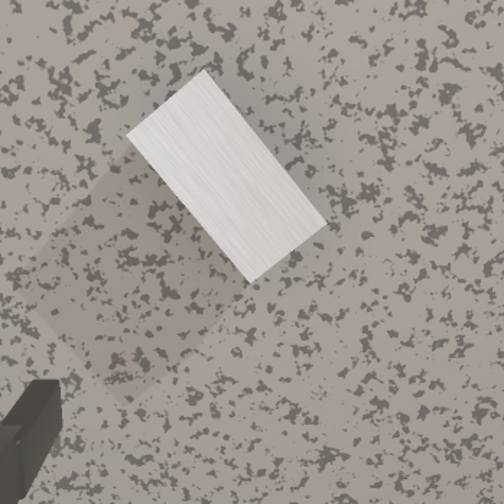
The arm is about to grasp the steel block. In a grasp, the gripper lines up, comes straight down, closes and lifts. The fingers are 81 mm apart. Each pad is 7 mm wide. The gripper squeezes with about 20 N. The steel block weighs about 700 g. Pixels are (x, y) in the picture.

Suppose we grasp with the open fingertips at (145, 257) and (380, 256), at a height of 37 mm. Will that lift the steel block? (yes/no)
no
